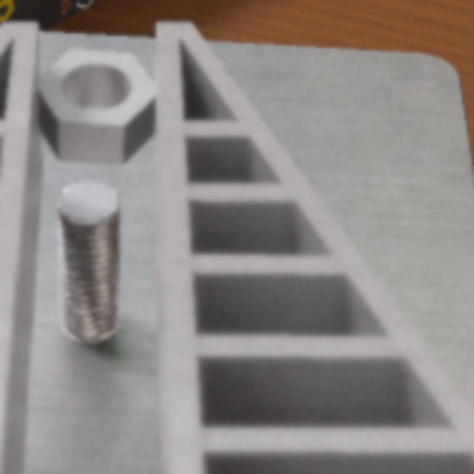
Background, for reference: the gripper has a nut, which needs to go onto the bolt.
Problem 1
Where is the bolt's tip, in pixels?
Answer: (89, 200)
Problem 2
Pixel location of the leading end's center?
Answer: (95, 129)
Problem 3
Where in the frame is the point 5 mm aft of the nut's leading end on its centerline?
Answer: (96, 87)
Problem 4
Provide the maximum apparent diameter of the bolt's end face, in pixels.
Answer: 62 px
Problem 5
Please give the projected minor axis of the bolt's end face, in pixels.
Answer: 42 px
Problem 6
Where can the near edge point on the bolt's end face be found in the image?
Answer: (89, 221)
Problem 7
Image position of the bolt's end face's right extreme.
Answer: (120, 200)
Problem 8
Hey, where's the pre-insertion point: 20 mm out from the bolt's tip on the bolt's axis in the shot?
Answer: (89, 25)
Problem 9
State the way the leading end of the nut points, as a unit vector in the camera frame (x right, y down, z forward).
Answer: [-0.02, 0.75, 0.66]
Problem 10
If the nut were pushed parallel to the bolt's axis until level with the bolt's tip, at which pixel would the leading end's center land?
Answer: (95, 203)
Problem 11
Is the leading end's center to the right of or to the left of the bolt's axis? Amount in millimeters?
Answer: right, 0.5 mm
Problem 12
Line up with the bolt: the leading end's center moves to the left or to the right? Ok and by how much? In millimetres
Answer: left, 0.5 mm
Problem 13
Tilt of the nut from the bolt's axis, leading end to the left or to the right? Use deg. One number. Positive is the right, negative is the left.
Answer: -1
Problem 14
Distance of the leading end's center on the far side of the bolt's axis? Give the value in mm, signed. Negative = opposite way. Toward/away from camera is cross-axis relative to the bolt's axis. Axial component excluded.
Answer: -0.4
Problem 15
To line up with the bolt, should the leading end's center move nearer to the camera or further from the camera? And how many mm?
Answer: further, 0.4 mm
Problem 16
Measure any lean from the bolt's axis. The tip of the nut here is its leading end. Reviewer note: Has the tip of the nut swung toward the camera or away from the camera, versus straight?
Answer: The tip has swung 3° away from the camera.
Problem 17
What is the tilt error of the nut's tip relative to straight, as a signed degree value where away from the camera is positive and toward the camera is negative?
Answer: +3°
